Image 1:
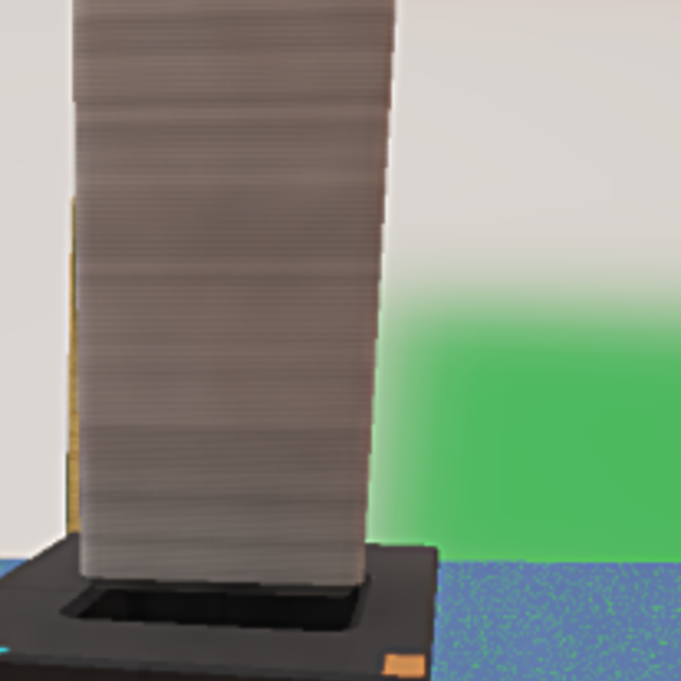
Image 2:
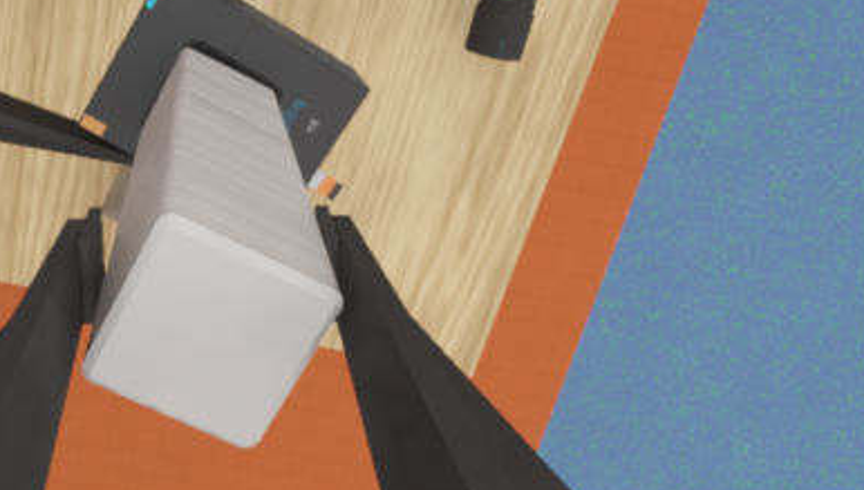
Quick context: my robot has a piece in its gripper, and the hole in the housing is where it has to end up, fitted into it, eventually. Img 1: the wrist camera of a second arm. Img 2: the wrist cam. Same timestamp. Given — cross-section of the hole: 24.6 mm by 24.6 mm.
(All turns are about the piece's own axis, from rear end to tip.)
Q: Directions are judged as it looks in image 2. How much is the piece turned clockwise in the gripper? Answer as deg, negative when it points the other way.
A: +28
